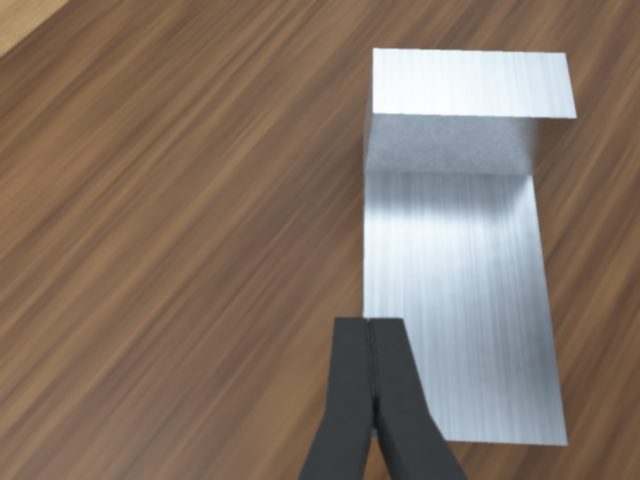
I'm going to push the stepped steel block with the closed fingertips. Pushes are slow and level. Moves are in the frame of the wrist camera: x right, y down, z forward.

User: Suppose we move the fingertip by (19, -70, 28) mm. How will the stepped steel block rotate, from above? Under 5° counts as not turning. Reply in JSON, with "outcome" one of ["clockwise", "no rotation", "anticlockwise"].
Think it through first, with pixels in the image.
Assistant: The push goes from (367, 333) to (420, 88).
In the image, it goes mostly up.
The center of mass is at (452, 207). Projected to the push's height, it's at (460, 193).
The push's line passes left of the center of mass.
Pushing up, left of the center of mass, turns it clockwise.
Answer: {"outcome": "clockwise"}

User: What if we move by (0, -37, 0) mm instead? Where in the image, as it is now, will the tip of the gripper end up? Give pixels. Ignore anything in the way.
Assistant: (366, 187)

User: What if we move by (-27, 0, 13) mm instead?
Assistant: (265, 324)
